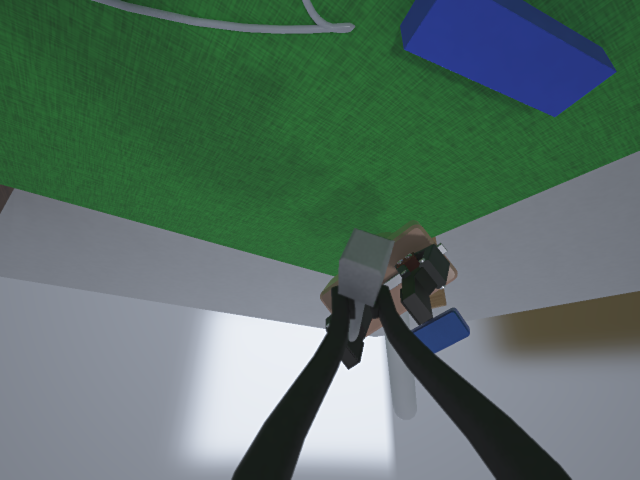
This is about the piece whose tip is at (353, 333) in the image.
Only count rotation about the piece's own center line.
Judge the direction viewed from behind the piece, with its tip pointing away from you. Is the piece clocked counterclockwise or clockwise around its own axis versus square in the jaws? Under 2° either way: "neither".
Clockwise
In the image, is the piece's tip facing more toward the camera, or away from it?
Away
